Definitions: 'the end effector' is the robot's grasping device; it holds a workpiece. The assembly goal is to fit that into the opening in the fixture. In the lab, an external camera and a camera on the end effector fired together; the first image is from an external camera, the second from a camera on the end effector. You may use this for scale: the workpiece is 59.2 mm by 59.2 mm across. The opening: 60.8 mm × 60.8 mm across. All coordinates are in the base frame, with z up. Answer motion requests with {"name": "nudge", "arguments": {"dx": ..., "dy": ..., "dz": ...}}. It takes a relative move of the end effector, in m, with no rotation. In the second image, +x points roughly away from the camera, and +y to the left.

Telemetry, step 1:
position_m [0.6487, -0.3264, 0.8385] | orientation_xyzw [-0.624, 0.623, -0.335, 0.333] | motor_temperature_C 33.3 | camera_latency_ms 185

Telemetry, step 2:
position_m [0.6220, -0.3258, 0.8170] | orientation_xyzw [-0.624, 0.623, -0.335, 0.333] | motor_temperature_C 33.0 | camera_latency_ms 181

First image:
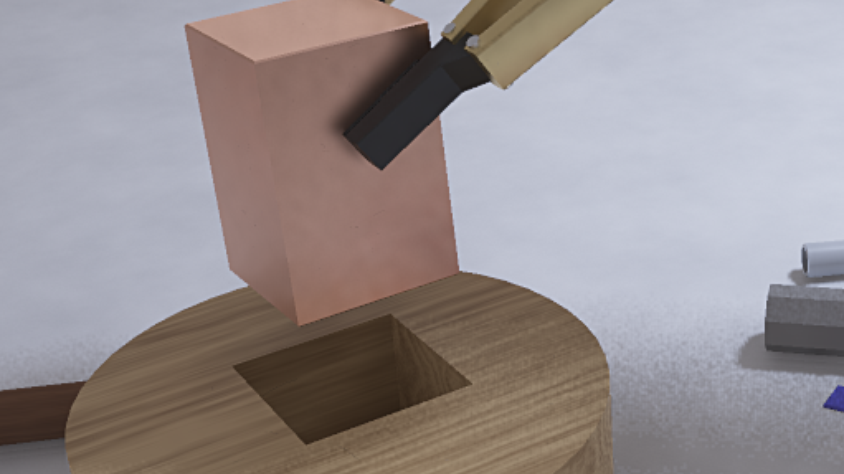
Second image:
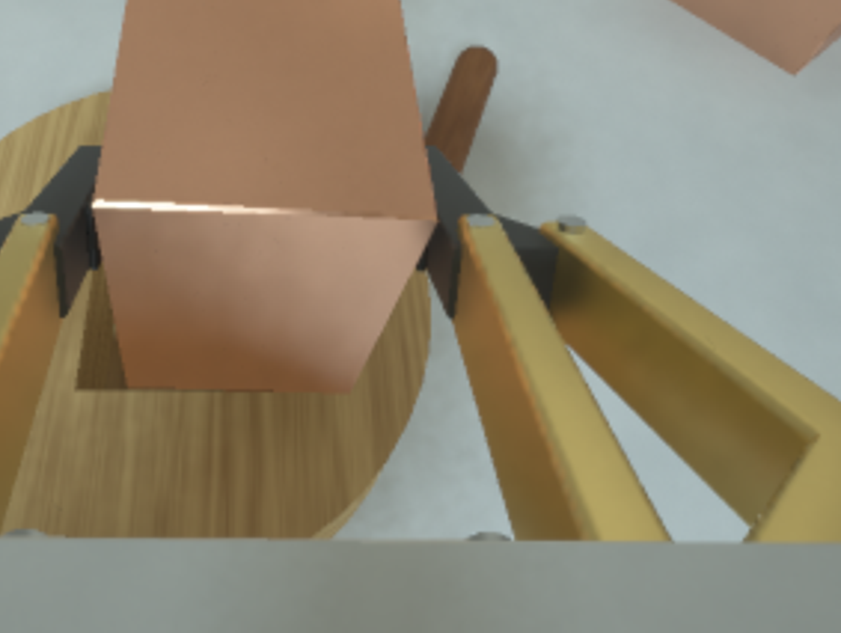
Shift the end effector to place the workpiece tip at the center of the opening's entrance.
{"name": "nudge", "arguments": {"dx": 0.0100, "dy": 0.0203, "dz": -0.0276}}
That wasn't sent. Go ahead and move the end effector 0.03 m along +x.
{"name": "nudge", "arguments": {"dx": 0.0300, "dy": 0.0000, "dz": 0.0000}}
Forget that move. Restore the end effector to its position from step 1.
{"name": "nudge", "arguments": {"dx": 0.0267, "dy": -0.0006, "dz": 0.0215}}
